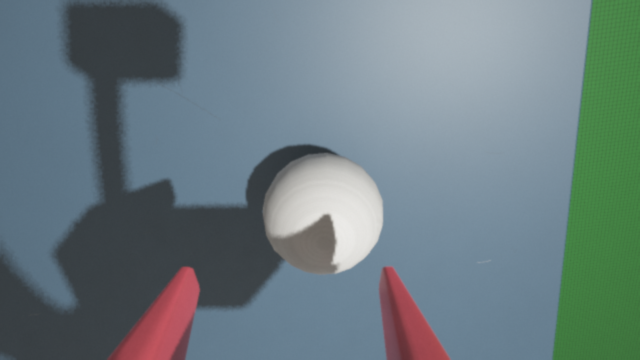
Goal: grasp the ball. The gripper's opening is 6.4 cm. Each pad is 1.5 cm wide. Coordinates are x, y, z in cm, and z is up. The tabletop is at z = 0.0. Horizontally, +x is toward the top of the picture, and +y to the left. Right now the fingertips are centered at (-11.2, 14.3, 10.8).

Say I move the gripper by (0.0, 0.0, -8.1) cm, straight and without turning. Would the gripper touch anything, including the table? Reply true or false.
true
